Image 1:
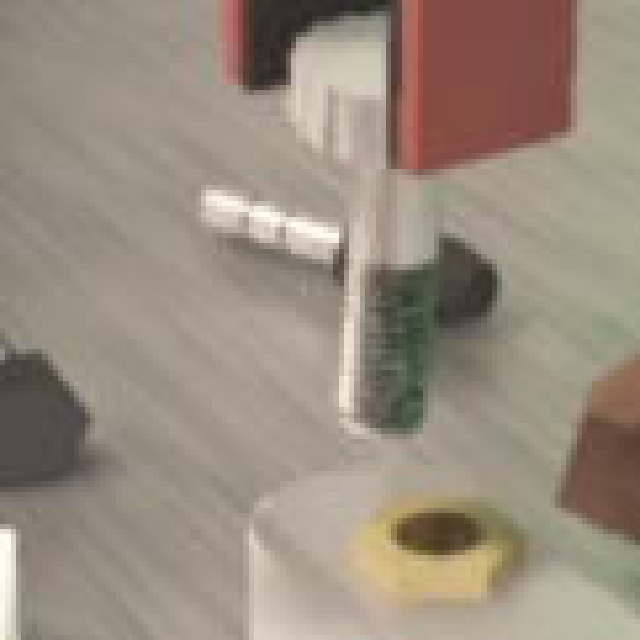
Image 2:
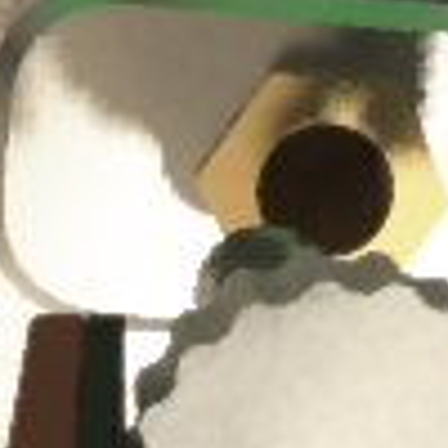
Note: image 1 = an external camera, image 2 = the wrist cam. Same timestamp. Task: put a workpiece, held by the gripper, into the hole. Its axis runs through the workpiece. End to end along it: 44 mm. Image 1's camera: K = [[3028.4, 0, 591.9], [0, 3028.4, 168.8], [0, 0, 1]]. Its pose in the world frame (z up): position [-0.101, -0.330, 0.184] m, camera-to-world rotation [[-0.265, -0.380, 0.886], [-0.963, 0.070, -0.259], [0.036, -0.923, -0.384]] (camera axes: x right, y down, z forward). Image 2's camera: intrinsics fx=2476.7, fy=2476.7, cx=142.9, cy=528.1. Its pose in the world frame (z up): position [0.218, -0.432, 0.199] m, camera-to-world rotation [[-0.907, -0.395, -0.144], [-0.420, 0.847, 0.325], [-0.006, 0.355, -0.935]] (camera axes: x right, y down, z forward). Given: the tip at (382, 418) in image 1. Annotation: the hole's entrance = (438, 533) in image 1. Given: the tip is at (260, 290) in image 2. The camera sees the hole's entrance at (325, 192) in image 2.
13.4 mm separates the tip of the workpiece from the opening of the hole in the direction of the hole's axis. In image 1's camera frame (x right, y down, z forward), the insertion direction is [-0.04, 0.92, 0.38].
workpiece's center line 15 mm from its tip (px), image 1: (390, 299)
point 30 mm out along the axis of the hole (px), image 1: (443, 290)
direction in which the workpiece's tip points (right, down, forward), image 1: [-0.09, 0.90, 0.43]
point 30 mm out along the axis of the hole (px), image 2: (354, 299)
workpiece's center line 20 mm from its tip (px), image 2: (294, 371)
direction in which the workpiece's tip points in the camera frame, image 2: [-0.06, -0.35, 0.94]
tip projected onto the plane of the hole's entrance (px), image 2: (253, 243)
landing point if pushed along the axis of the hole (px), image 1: (381, 525)
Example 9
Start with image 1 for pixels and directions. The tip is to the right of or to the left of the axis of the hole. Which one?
left
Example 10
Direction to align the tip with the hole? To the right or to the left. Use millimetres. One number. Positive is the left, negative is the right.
-6.4
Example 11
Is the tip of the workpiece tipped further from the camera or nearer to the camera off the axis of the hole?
further
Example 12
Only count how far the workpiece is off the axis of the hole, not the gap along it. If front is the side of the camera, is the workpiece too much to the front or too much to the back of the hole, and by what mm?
Too much to the back, 1.8 mm.
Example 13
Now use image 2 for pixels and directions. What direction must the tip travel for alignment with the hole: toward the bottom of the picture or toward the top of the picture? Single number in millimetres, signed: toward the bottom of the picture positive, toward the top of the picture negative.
-4.0
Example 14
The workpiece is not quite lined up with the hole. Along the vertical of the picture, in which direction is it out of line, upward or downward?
Downward
